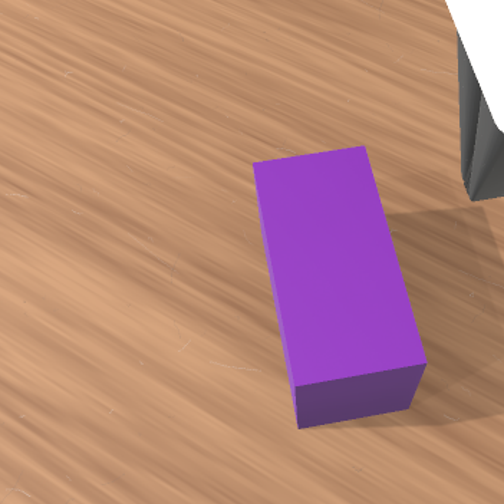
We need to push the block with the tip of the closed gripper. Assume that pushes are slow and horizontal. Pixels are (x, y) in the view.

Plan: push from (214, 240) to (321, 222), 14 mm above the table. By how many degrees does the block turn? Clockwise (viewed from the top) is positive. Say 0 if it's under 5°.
37
